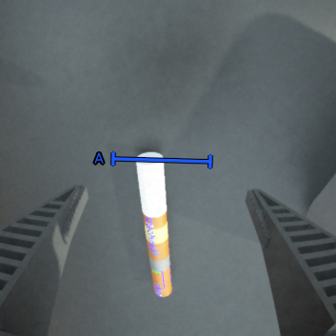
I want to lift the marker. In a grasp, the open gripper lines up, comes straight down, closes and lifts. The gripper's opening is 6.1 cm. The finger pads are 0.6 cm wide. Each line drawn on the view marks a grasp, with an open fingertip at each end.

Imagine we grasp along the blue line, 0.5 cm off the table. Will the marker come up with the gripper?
Yes.
